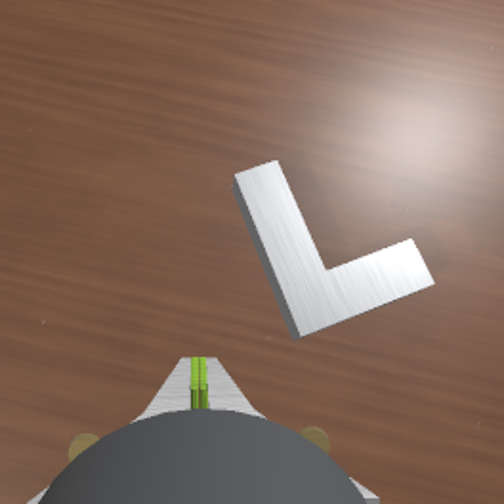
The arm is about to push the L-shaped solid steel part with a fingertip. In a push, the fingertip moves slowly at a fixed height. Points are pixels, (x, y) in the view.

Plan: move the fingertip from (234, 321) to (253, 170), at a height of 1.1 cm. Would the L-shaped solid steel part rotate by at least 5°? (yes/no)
yes
